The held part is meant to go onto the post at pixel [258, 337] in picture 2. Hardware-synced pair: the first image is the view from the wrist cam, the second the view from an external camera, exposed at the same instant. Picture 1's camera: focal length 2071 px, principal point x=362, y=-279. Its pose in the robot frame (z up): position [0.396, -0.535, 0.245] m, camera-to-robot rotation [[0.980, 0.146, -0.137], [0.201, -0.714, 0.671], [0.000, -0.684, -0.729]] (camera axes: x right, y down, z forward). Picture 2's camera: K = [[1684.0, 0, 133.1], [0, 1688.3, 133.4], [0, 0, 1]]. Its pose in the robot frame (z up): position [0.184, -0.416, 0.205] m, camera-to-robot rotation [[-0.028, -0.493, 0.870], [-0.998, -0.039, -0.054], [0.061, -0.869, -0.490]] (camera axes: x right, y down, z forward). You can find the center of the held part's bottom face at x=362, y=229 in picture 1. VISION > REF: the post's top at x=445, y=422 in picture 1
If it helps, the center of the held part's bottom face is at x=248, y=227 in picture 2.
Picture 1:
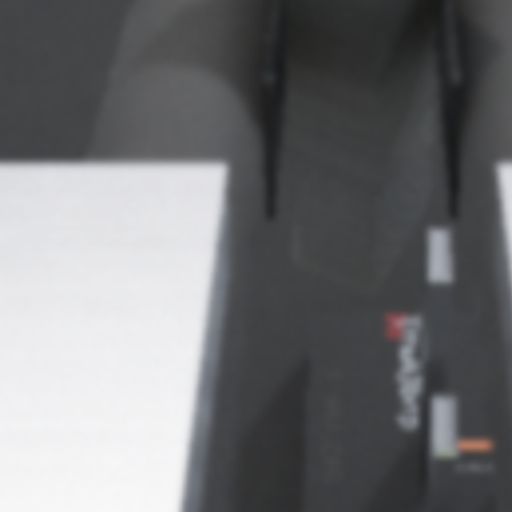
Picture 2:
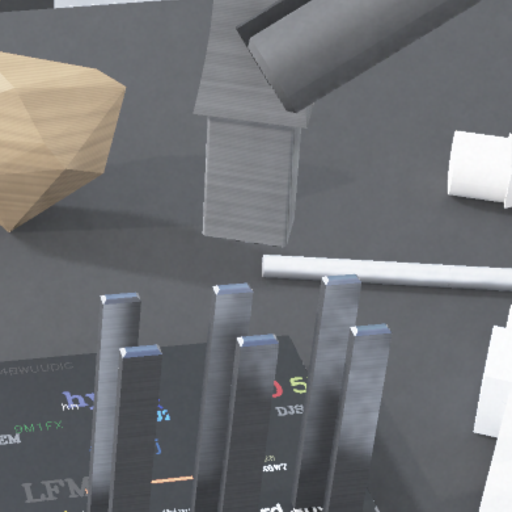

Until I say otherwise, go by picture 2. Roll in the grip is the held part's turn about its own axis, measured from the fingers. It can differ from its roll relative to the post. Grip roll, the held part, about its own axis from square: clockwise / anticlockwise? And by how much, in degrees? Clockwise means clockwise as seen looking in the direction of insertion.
26.4° clockwise

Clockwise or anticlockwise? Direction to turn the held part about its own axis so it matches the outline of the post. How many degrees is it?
26.4° anticlockwise

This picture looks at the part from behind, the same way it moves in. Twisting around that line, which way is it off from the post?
Clockwise.

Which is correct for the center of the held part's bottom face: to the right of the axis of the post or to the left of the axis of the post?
left

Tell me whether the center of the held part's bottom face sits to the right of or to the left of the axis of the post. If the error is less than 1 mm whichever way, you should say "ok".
left

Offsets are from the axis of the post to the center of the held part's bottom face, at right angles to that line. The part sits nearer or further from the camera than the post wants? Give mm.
Nearer, 9.5 mm.

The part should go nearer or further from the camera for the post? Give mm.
Further, 9.5 mm.

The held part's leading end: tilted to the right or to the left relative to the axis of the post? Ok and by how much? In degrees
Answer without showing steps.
2.4° right

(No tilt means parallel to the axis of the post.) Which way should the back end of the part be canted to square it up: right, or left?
It should be canted right.

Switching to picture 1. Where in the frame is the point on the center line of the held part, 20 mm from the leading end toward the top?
x=363, y=94

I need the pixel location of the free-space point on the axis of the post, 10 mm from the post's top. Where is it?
x=448, y=374

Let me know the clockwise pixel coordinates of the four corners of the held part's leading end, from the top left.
x=352, y=162, x=431, y=196, x=374, y=300, x=292, y=264

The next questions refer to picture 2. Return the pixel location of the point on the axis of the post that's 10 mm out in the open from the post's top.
x=264, y=281

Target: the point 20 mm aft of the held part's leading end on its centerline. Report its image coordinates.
x=256, y=99

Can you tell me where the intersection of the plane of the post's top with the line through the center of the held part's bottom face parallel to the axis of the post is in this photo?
x=232, y=373

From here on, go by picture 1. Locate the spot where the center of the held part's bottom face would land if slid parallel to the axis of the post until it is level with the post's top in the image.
x=362, y=360

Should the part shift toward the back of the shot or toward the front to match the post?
Toward the front

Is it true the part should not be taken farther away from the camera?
Yes
